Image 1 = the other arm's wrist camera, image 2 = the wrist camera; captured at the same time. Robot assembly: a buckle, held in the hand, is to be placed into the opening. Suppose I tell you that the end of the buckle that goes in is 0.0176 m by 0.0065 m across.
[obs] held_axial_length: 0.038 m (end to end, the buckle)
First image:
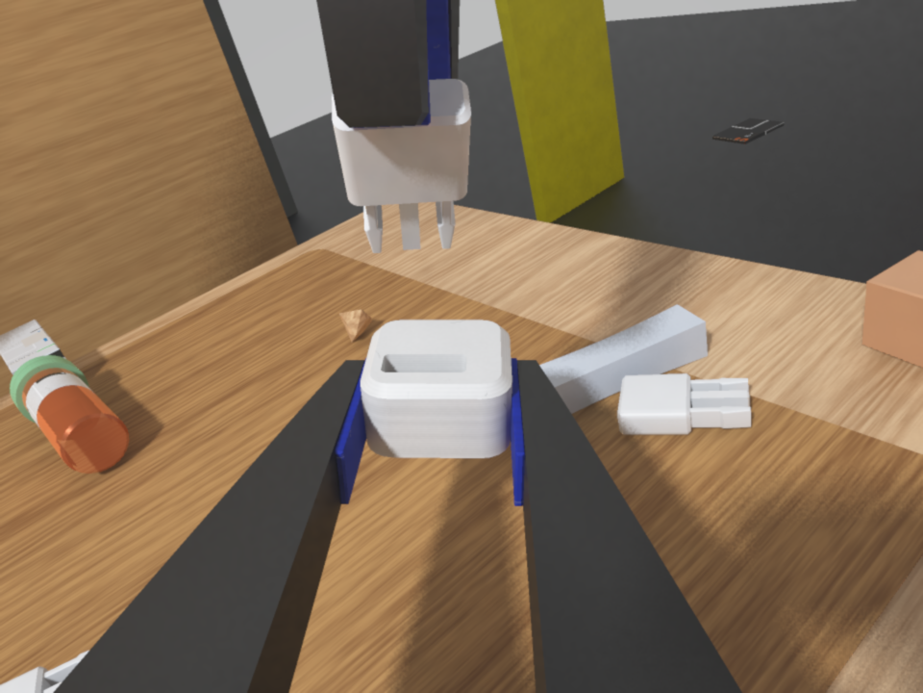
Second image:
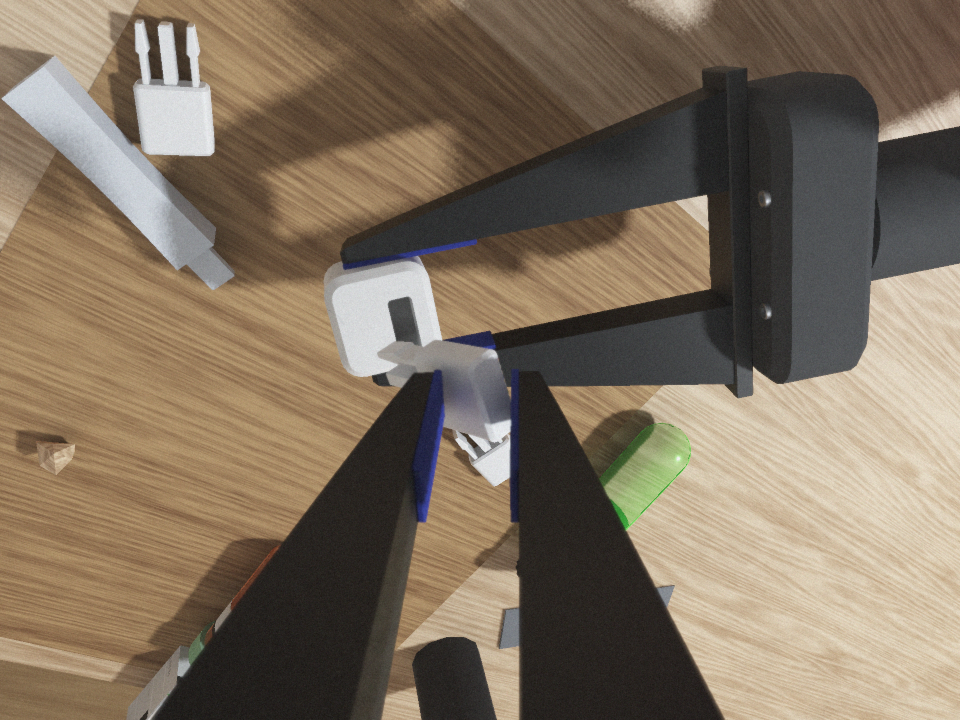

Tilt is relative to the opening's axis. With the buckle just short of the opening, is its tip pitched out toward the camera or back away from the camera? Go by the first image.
Back away from the camera
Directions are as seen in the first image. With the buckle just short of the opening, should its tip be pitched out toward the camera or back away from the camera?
Out toward the camera
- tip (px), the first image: [411, 237]
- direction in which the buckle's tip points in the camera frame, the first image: [-0.02, 0.42, 0.91]
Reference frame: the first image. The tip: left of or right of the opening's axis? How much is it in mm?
left, 1 mm
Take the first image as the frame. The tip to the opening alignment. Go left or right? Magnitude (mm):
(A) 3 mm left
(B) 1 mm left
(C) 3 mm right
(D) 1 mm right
D
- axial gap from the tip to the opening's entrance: 27 mm
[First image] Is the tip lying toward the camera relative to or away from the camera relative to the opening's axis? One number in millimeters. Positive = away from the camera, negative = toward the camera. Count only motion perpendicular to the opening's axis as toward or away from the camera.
+6
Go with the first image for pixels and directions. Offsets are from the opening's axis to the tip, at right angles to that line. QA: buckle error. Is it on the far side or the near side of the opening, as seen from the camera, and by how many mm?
Far side, 6 mm
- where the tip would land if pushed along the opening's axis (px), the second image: [387, 337]
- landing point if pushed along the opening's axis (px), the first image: [417, 348]
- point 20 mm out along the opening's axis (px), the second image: [413, 351]
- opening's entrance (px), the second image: [405, 327]
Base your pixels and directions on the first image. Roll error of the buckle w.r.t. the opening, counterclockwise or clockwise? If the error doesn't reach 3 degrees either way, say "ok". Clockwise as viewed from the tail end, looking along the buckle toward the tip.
counterclockwise
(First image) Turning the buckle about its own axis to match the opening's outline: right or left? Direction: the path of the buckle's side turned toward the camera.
left
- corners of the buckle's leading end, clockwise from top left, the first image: [371, 226], [448, 221], [450, 248], [372, 253]
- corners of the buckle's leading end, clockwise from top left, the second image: [376, 352], [395, 340], [414, 391], [396, 403]
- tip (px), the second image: [395, 372]
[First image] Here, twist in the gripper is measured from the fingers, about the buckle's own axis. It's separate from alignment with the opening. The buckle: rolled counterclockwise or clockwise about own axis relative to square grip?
counterclockwise
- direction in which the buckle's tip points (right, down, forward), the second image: [-0.68, -0.14, 0.72]
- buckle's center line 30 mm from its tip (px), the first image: [403, 135]
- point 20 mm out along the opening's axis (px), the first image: [419, 280]
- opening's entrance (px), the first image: [424, 363]
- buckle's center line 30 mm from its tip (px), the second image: [472, 391]
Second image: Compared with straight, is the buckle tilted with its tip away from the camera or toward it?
It's tilted with its tip away from the camera.
